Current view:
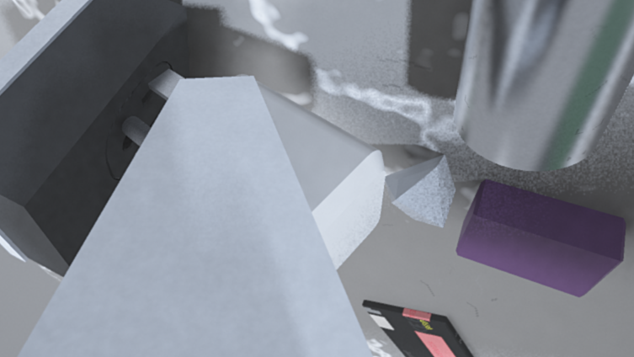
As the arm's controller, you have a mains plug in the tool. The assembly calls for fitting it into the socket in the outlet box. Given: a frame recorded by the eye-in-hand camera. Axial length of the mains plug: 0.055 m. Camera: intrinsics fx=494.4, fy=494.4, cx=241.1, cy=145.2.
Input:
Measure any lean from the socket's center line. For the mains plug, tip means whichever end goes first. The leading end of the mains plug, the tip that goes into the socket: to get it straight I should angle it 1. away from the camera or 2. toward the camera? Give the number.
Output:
2
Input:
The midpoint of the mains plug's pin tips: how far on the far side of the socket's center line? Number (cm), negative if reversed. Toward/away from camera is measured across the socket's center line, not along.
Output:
-0.66
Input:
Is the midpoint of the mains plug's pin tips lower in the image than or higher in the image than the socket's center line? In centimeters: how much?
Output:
Higher, 0.32 cm
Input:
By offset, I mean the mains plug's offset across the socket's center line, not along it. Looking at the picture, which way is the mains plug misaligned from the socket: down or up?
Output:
Up
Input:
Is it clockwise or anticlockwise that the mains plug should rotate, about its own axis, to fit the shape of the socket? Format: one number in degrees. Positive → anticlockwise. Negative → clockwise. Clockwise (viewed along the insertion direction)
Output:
1
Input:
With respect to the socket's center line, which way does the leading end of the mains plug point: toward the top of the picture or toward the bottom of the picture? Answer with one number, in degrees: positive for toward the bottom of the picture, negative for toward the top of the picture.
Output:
-9
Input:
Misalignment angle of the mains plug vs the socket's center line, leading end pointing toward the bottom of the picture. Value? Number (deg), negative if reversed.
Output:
-9
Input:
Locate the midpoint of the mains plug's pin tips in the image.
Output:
(149, 109)
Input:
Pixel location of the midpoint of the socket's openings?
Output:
(143, 121)
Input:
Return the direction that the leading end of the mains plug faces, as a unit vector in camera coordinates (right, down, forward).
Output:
[-0.70, -0.48, 0.54]
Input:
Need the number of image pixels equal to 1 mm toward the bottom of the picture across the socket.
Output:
4.0
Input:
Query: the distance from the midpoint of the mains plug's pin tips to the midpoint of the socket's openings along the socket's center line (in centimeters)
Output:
0.27 cm
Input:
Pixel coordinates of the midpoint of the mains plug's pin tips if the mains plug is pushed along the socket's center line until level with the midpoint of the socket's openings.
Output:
(139, 105)
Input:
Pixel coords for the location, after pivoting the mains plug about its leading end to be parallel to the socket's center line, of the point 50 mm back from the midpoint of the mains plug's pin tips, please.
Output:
(346, 199)
